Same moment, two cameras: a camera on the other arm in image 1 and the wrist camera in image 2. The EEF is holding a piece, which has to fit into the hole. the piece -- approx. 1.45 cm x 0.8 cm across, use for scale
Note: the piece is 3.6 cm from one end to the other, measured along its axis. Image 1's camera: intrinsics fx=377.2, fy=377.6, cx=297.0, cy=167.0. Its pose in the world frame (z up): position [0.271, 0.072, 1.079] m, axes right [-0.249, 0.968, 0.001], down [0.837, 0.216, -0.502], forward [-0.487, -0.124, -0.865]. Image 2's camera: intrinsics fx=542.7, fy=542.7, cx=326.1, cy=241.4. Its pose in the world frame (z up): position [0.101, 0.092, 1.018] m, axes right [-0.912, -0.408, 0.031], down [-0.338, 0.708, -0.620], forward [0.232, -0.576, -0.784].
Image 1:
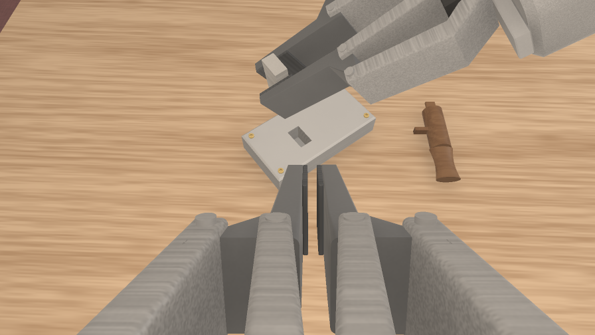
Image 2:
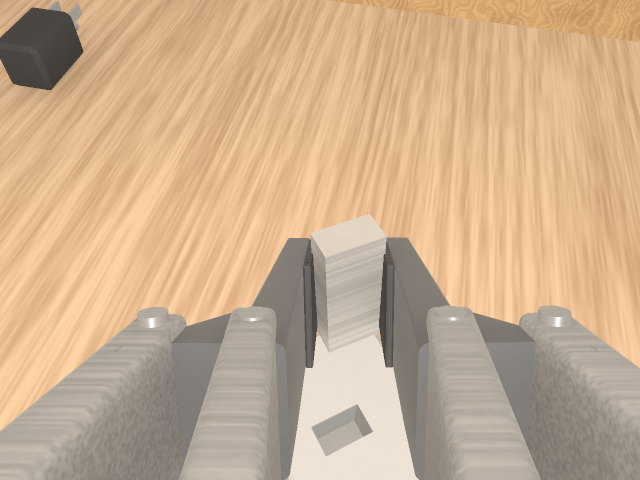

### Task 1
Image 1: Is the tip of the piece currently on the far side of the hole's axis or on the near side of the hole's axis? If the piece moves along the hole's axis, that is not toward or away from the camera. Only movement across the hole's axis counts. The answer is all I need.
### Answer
Near side

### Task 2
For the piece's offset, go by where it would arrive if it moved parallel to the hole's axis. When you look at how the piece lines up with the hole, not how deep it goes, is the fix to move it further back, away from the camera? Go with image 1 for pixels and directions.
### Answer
Yes

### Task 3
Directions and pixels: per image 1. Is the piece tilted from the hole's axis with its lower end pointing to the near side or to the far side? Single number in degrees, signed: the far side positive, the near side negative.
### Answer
4

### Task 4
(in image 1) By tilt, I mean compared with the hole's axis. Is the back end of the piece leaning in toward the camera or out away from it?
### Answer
toward

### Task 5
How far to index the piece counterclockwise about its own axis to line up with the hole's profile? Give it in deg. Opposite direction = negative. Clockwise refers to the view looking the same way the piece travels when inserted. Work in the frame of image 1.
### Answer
3

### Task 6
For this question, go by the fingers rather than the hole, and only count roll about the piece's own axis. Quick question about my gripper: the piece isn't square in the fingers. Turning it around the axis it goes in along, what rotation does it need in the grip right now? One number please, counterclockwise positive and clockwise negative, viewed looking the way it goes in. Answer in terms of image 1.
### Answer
-25°

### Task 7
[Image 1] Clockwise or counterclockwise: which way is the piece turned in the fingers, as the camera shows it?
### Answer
counterclockwise
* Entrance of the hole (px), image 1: (299, 136)
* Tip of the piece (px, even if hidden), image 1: (282, 102)
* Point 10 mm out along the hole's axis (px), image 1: (299, 128)
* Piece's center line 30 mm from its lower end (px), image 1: (275, 71)
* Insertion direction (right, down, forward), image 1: [0.00, 0.50, 0.86]
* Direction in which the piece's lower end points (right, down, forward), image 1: [0.10, 0.43, 0.90]
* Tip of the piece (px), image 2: (347, 331)
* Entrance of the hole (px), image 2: (342, 429)
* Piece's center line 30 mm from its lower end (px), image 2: (348, 252)
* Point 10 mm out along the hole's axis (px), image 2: (343, 417)
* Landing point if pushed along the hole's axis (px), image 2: (340, 394)
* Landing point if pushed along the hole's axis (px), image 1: (284, 139)
